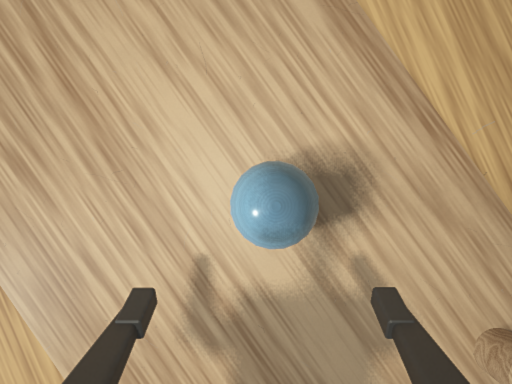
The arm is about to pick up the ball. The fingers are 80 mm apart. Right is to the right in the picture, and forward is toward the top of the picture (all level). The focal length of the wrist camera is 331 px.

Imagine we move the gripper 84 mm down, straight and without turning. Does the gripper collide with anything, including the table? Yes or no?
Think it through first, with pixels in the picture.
Path of the gripper's tip: [263, 295] to [262, 254]
Height above the table: 77 mm to -7 mm
After 76 mm, a finger hits the table at [331, 261].
Answer: Yes

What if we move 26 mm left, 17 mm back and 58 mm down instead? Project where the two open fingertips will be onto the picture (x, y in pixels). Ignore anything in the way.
[143, 295] and [288, 294]
